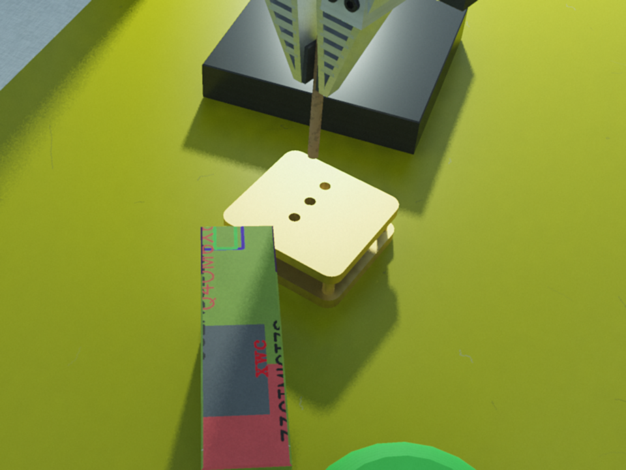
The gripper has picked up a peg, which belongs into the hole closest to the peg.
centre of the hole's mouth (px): (310, 201)
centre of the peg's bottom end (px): (312, 156)
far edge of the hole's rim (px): (310, 197)
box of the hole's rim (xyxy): [304, 197, 316, 205]
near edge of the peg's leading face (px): (312, 159)
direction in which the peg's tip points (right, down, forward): [-0.07, 0.74, 0.67]
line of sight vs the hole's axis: 45 degrees
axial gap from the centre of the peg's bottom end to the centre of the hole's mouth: 22.9 mm
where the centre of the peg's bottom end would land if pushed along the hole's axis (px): (309, 196)
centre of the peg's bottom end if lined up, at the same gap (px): (313, 160)
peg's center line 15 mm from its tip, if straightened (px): (315, 127)
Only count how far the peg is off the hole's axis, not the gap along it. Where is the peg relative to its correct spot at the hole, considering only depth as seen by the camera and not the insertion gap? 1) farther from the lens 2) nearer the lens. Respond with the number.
1
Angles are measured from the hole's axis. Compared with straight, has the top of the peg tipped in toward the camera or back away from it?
It has tipped 4 degrees back away from the camera.
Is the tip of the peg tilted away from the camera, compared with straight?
No
